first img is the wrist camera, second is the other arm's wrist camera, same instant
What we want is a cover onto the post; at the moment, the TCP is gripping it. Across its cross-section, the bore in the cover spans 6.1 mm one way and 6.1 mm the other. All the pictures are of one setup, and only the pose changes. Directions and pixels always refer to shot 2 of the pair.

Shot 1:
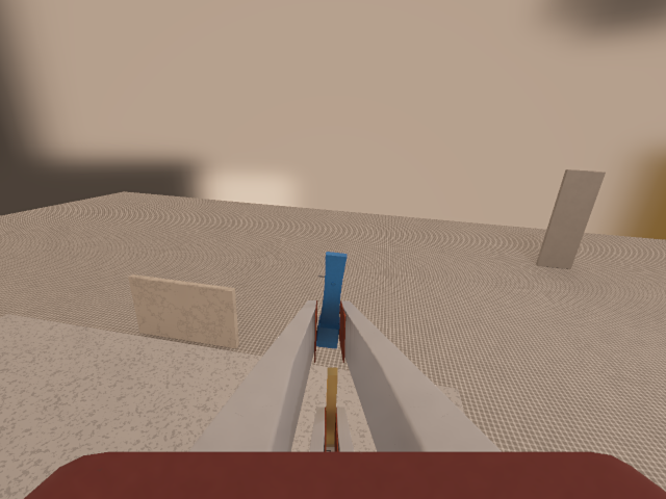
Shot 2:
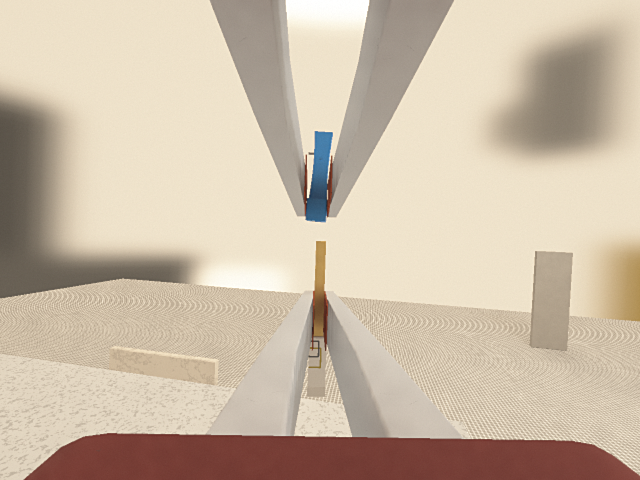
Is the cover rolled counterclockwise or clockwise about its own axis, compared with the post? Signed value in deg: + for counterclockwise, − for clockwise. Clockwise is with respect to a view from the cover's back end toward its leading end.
-5.0
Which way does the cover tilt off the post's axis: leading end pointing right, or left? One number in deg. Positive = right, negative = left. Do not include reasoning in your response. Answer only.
-3.3
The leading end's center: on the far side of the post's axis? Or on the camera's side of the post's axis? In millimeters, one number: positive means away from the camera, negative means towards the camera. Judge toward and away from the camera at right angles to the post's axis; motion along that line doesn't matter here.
10.6
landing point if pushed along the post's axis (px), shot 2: [315, 240]

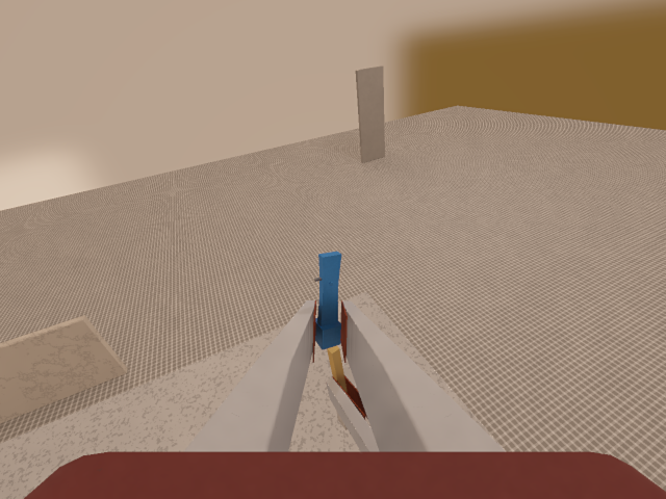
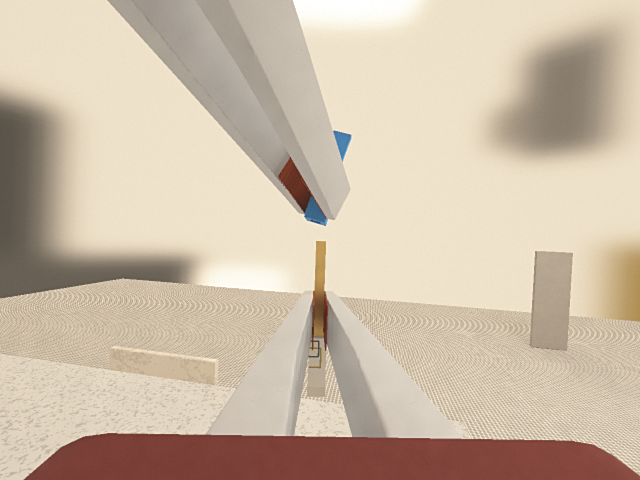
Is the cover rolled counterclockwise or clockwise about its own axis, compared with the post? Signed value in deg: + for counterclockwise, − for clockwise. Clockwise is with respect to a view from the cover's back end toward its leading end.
-7.9
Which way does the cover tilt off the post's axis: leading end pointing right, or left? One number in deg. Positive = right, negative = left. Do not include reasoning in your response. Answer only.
-15.2
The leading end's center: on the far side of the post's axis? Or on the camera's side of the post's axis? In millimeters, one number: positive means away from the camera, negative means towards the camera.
-1.6
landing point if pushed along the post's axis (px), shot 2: [314, 240]

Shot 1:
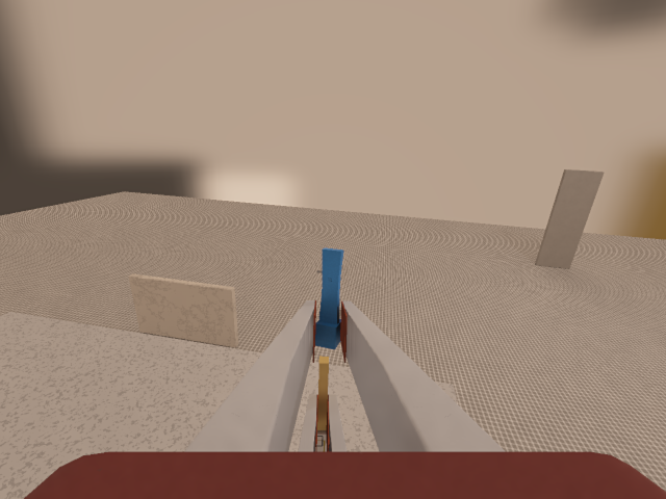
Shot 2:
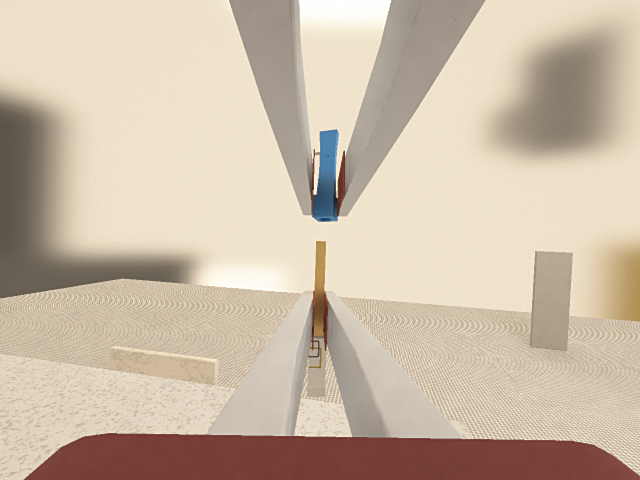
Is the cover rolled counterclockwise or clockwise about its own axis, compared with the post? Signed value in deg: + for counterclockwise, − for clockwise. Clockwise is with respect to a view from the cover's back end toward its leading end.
-19.7
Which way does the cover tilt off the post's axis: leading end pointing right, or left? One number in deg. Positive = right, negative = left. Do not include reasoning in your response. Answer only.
-0.8
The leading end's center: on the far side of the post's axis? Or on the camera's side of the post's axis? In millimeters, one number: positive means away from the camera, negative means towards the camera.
-0.9
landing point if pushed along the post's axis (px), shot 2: [324, 241]

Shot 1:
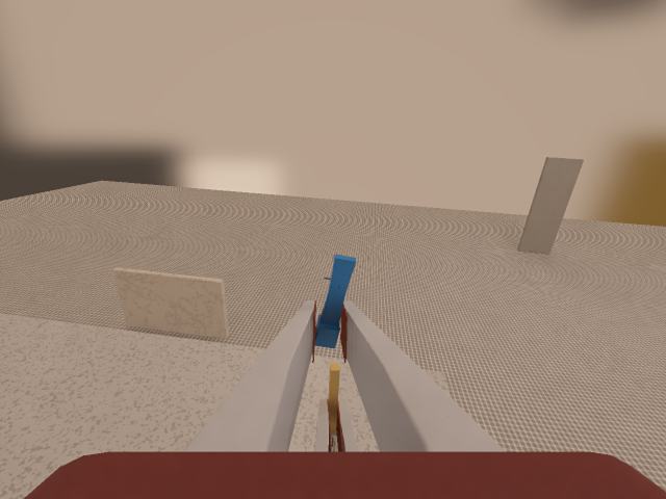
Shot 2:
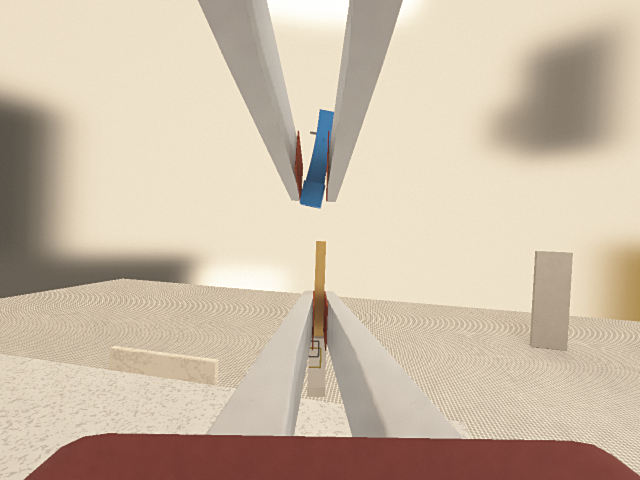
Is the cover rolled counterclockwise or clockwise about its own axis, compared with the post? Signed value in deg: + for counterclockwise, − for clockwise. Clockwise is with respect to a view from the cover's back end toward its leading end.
-2.7
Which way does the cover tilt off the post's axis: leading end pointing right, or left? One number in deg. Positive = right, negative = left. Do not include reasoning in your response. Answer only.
-9.5
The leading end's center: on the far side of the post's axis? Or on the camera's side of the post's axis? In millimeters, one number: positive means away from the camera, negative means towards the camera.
0.4
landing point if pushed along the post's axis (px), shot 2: [309, 240]

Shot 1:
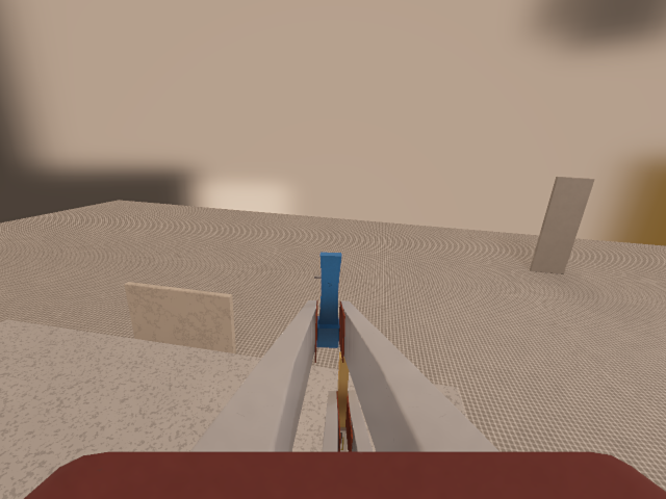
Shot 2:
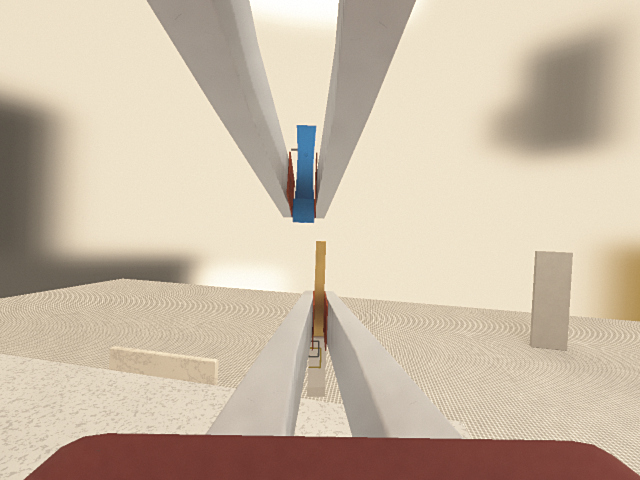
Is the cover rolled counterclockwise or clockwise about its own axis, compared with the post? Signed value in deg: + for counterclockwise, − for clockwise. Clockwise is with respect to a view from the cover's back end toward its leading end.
-0.9
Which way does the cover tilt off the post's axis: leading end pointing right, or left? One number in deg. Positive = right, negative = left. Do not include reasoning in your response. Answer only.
0.0
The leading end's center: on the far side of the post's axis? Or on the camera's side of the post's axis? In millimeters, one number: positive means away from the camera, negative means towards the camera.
-0.9
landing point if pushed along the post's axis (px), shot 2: [303, 240]

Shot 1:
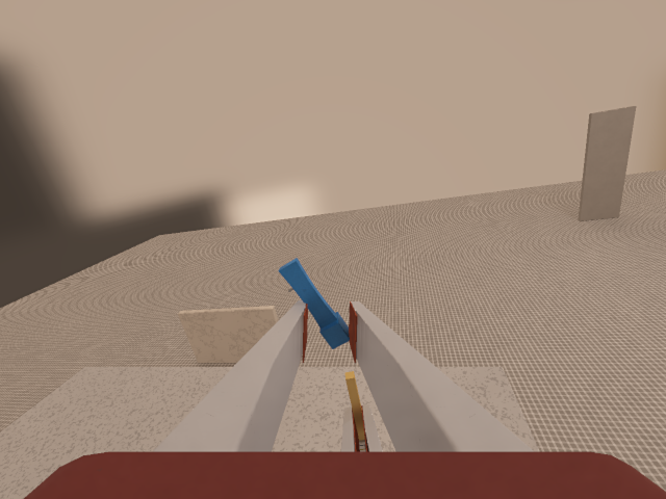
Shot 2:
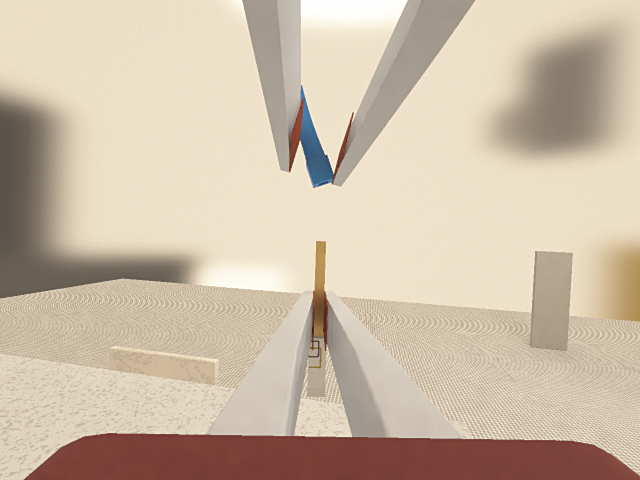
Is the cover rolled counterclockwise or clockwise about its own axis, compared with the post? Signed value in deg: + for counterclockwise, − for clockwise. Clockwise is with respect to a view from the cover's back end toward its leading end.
1.3
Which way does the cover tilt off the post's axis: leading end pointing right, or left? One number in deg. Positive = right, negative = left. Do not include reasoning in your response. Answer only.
20.5
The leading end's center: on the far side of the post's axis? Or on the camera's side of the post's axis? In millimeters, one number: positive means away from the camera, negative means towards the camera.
-5.6
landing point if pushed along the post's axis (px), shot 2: [321, 241]
